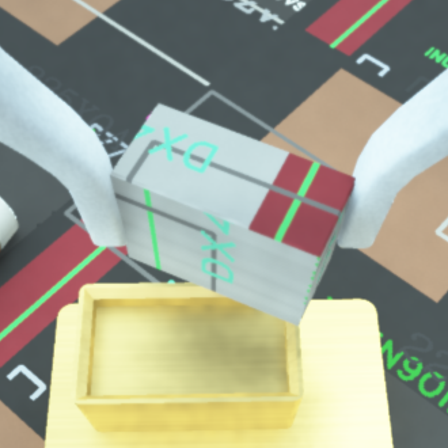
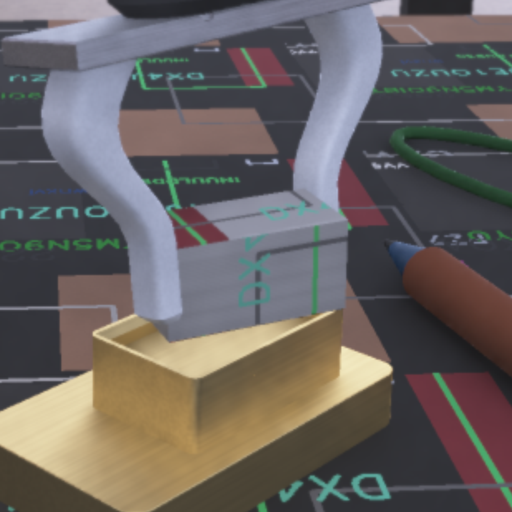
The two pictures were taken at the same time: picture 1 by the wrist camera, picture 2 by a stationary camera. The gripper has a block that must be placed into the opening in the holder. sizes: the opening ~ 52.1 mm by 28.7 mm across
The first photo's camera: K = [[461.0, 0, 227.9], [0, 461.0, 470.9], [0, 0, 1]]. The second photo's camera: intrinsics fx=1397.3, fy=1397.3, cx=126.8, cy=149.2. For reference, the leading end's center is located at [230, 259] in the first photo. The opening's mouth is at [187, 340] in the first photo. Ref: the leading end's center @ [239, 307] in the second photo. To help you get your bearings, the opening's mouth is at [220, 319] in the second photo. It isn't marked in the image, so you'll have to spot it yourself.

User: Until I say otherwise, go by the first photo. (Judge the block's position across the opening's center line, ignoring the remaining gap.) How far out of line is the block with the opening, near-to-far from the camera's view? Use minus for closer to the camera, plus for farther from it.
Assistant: +14.5 mm

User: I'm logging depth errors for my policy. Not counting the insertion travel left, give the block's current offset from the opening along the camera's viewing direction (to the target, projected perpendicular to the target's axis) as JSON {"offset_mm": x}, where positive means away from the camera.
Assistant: {"offset_mm": 14.5}

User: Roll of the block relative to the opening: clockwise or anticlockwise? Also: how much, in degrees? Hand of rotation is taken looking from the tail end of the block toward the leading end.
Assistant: 25° clockwise

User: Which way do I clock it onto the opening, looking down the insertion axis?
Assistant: Counterclockwise

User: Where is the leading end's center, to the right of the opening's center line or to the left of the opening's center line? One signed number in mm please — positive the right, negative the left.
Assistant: 12.1

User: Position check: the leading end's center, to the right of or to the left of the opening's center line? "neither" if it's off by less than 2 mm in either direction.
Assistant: Right

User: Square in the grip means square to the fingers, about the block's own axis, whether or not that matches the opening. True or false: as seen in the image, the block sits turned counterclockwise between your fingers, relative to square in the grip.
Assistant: False

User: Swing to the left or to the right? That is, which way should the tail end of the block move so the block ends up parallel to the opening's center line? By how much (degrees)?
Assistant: 2° left
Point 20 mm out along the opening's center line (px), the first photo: [180, 290]
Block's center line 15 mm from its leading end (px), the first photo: [233, 208]
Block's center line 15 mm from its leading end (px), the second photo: [239, 249]
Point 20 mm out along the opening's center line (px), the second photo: [222, 244]
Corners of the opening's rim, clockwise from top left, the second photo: [106, 333], [243, 274], [329, 305], [194, 371]
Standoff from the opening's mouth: 11.5 mm
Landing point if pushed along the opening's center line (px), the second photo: [238, 352]
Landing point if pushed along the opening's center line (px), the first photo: [230, 289]

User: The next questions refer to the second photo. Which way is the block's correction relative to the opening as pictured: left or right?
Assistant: Left

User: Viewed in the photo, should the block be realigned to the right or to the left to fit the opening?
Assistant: Left
